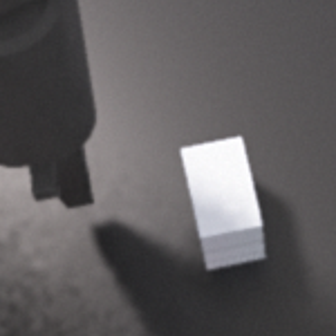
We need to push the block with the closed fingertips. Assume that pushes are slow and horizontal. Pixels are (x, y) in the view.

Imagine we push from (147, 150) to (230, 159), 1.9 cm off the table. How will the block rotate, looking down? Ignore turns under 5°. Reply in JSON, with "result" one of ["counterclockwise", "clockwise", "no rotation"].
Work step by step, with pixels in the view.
In the view, it goes mostly right.
The center of mass is at (223, 204). Projected to the push's height, it's at (222, 198).
The push's line passes above the center of mass.
Pushing right, above the center of mass, turns it clockwise.
Answer: {"result": "clockwise"}
